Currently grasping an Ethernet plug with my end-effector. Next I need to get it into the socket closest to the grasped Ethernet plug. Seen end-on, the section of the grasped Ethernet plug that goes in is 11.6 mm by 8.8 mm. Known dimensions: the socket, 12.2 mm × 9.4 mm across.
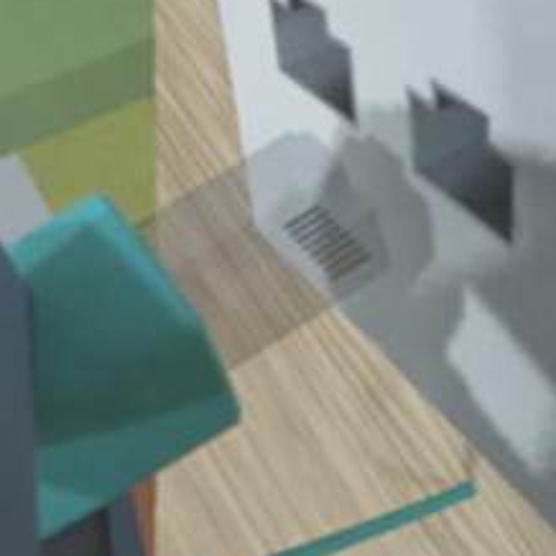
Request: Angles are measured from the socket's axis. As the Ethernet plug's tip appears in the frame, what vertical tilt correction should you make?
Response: Tip tilted down
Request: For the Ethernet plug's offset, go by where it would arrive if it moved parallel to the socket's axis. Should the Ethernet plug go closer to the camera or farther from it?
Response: Closer
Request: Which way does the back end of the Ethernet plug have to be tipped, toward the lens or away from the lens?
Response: Toward the lens
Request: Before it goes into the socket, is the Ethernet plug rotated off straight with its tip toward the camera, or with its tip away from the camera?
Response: It's rotated with its tip toward the camera.
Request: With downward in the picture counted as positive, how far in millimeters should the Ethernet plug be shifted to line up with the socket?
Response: +2.1 mm
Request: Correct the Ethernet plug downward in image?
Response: Yes
